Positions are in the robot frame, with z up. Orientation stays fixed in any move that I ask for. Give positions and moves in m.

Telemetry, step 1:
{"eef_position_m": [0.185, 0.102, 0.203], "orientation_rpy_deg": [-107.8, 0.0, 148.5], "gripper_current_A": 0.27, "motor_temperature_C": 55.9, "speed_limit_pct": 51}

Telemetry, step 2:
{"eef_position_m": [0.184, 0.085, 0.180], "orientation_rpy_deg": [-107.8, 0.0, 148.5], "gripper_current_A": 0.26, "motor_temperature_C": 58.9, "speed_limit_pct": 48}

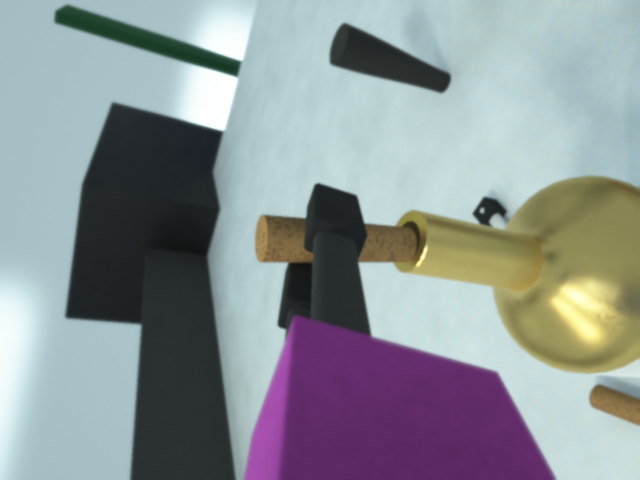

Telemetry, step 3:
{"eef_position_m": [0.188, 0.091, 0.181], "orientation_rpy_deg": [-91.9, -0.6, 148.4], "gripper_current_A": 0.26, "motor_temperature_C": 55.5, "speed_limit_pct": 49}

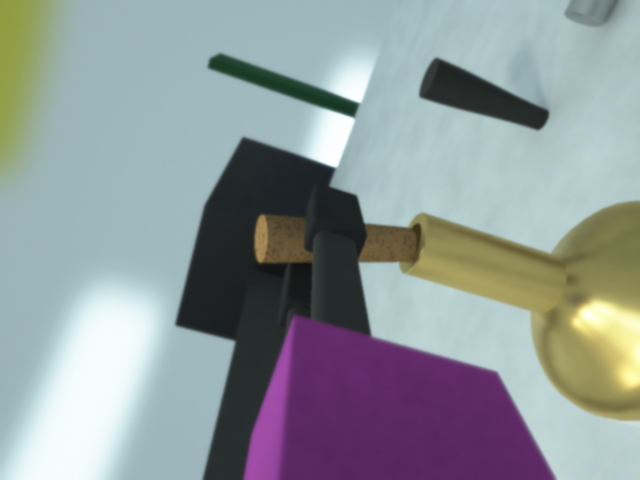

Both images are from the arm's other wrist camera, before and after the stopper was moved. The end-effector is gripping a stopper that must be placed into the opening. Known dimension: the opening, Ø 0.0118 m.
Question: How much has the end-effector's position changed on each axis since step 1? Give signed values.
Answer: [0.003, -0.011, -0.022]
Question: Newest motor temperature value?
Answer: 55.5 C
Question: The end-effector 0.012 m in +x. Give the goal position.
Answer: [0.200, 0.091, 0.181]
